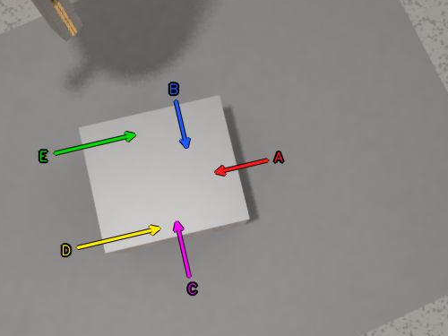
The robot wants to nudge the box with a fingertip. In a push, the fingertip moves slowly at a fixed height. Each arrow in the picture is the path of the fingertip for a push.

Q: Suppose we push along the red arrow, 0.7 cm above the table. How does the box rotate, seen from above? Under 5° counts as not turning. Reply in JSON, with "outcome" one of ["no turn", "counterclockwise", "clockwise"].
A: {"outcome": "no turn"}
